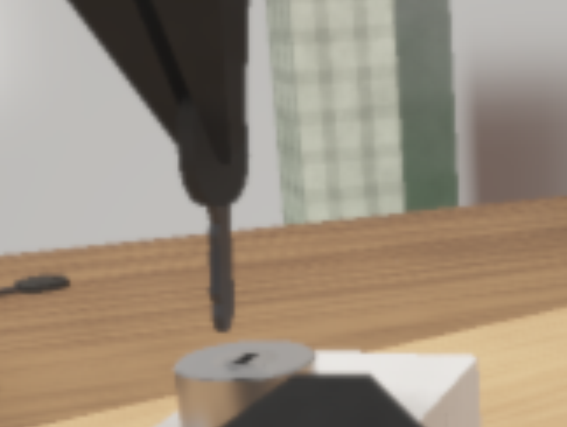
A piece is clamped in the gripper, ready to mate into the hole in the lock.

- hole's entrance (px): (245, 358)
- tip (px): (222, 330)
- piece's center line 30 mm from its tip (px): (215, 163)
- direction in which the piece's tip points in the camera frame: [0.02, 0.98, 0.19]
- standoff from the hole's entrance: 5 mm
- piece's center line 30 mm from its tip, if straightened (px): (206, 164)
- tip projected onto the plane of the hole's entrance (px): (225, 357)

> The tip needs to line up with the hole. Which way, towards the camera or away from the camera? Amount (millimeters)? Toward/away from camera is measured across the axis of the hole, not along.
Unclear from this view: somewhere between 7 mm towards and 4 mm away. A closer look or another angle would help.

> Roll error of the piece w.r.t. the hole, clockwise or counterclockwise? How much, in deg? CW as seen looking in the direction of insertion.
Hard to tell from this view: probably between 33° clockwise and 14° counterclockwise. I'd look again from closer, or from another side.

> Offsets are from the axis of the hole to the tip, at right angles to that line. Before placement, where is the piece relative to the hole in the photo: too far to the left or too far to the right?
It's too far to the left.

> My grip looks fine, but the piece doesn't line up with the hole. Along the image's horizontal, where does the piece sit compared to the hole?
To the left of it.

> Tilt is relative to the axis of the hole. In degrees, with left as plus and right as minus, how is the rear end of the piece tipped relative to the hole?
-3°
